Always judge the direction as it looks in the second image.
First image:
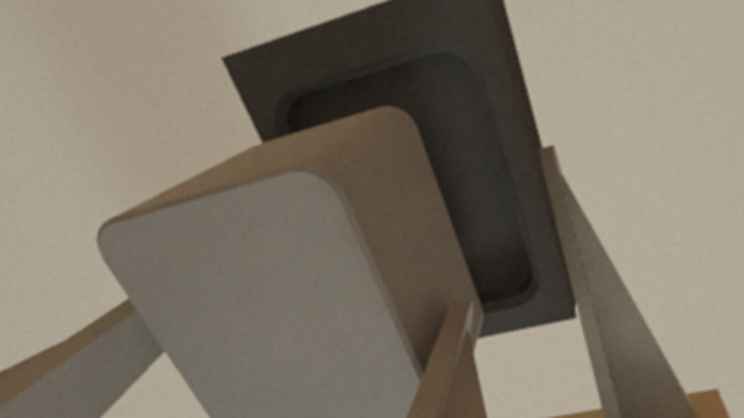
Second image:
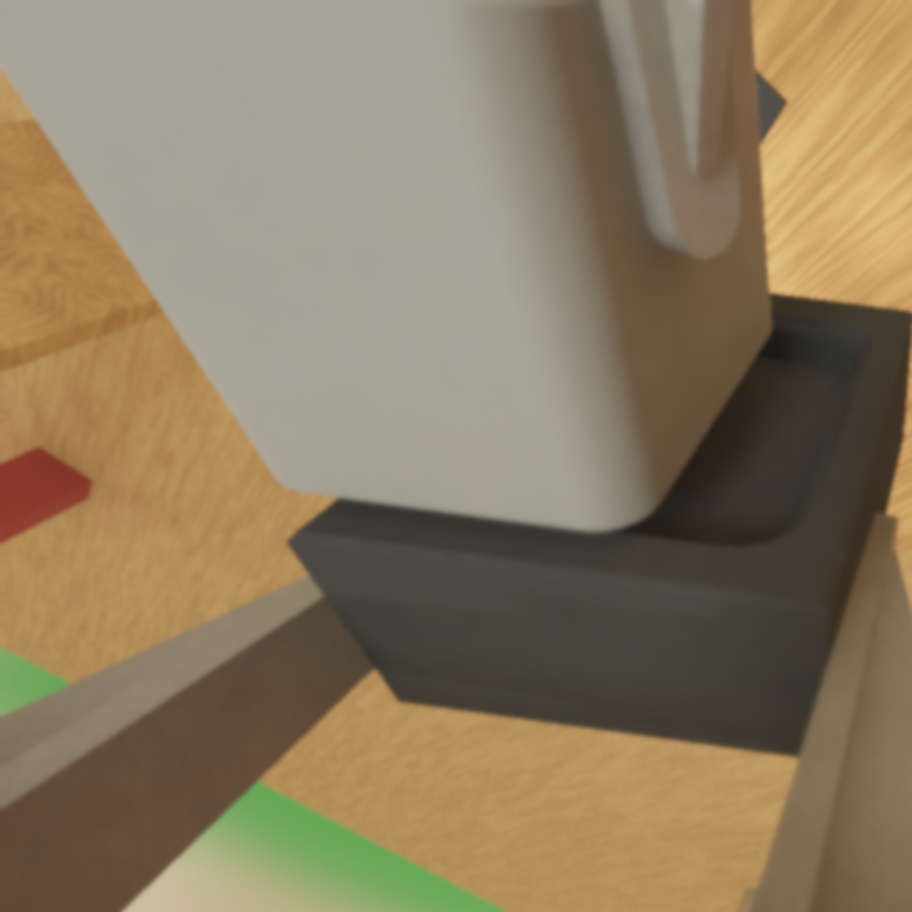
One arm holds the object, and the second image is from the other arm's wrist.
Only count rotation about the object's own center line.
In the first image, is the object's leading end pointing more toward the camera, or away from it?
Away

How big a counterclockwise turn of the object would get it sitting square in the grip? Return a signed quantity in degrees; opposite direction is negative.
-22
